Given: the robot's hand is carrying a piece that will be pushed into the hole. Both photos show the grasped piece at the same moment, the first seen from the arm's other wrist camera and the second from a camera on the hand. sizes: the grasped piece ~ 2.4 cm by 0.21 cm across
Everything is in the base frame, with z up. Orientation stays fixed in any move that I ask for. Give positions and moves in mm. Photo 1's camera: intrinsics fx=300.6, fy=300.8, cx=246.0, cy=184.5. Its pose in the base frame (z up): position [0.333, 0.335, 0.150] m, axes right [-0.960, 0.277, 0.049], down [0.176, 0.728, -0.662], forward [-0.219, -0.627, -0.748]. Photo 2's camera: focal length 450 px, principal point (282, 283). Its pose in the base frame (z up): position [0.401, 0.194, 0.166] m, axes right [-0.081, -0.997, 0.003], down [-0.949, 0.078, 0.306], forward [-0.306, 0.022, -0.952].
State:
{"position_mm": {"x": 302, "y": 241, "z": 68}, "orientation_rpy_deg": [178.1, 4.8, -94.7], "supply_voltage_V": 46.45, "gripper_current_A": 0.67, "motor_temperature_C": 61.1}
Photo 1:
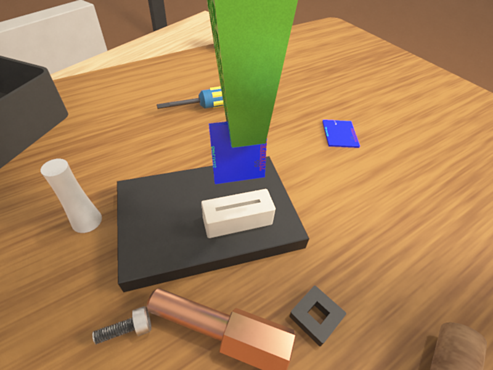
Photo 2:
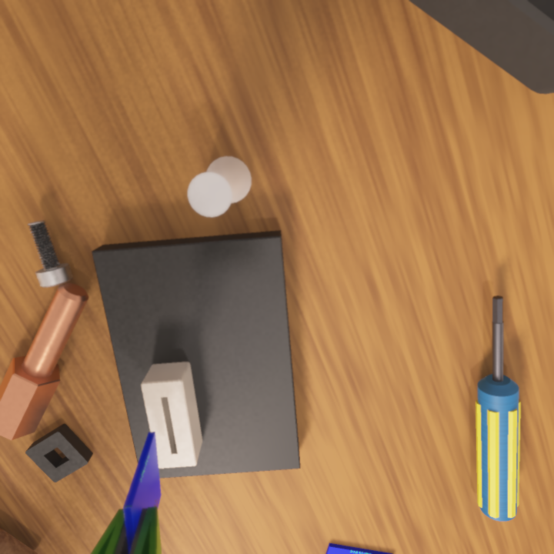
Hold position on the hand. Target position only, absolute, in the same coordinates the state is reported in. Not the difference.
{"x": 302, "y": 241, "z": 68}
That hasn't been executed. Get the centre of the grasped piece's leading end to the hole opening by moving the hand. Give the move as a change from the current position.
{"x": 0, "y": 0, "z": -20}
